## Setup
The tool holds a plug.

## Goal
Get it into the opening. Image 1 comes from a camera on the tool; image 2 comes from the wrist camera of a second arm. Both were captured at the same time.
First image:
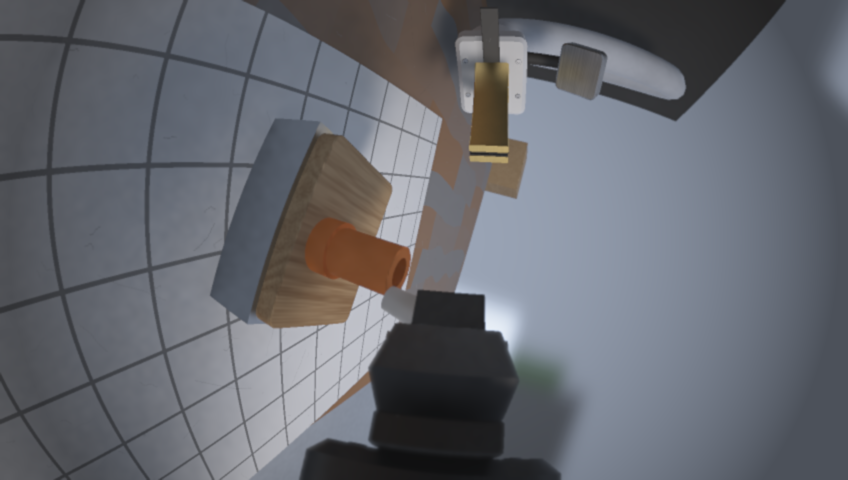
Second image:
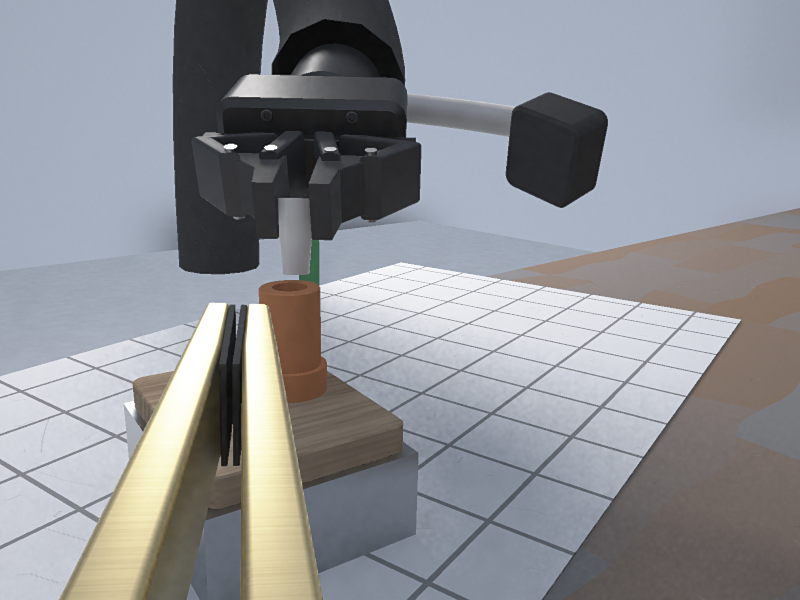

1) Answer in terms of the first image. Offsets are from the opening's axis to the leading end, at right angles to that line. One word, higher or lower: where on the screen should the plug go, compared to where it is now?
higher
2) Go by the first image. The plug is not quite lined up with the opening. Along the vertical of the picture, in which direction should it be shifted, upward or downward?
Upward
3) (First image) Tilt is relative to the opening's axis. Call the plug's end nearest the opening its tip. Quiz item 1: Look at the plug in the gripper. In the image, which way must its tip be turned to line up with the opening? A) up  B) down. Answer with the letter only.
B
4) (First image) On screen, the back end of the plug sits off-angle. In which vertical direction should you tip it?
Up
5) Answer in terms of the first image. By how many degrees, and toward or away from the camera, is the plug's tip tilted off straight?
3 degrees, away from the camera.
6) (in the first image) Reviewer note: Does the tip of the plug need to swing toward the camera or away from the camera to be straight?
The tip needs to swing 3° toward the camera.
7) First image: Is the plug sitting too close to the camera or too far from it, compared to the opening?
Too close
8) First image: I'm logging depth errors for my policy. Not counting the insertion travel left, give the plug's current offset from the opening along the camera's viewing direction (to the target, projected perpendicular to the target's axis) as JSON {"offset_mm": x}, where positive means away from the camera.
{"offset_mm": -7}
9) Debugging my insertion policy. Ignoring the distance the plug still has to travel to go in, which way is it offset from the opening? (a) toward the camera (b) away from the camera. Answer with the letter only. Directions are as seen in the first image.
a
